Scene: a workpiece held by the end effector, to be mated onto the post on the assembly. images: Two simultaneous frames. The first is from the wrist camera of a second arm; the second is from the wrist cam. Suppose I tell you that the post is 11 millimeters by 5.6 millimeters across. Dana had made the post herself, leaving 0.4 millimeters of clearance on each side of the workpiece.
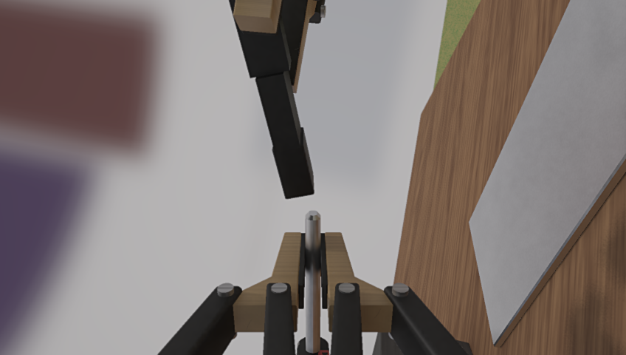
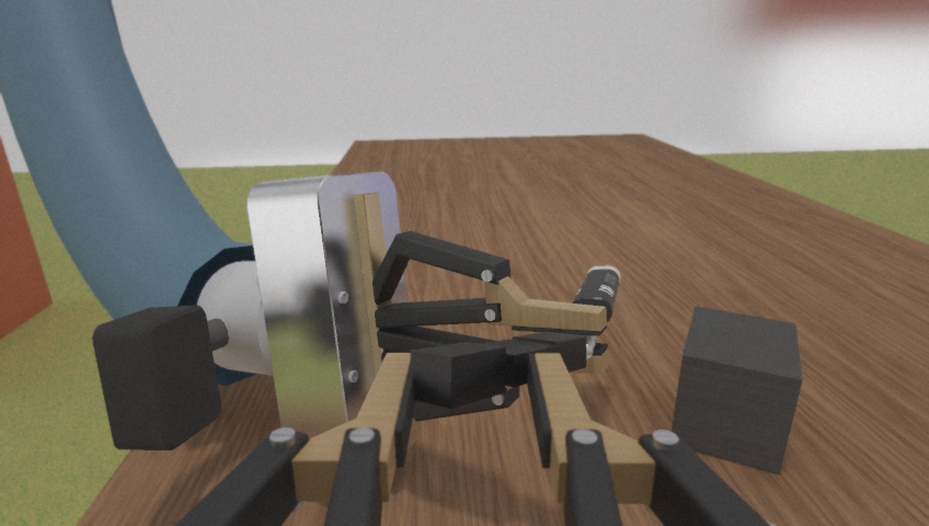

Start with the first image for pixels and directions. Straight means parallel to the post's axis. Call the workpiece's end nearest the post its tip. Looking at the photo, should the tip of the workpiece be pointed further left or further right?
It should be pointed further left.
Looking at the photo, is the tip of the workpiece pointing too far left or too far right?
It's pointing too far right.
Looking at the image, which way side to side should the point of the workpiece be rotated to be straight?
Left
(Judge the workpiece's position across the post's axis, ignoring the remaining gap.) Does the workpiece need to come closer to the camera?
No.
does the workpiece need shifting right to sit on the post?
yes
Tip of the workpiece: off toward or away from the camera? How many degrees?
Away, 22°
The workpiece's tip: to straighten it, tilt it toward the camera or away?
Toward, by 22°.
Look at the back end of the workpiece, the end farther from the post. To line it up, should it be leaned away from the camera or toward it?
Away
